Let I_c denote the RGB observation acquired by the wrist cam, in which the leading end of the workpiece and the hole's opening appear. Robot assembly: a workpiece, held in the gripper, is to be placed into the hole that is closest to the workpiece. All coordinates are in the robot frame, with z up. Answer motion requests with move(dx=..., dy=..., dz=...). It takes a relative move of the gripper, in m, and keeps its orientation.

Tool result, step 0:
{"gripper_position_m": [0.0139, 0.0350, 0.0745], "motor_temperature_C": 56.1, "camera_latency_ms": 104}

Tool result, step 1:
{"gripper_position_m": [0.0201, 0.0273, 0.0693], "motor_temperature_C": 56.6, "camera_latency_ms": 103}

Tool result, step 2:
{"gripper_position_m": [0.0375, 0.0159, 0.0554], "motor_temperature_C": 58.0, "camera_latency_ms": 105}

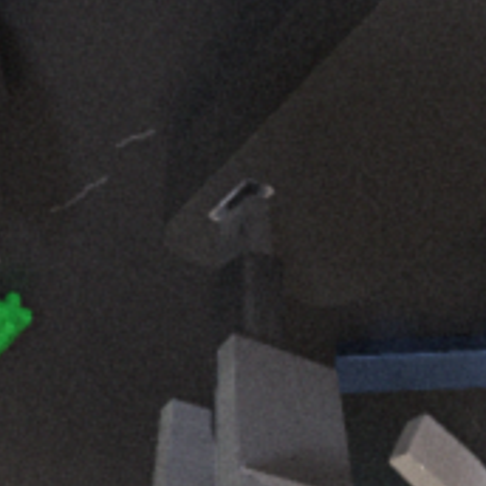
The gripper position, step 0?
[0.0139, 0.0350, 0.0745]
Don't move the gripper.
move(dx=0.0000, dy=0.0000, dz=0.0000)
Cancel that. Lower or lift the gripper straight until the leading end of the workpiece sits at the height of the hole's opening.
move(dx=0.0000, dy=0.0000, dz=-0.0012)
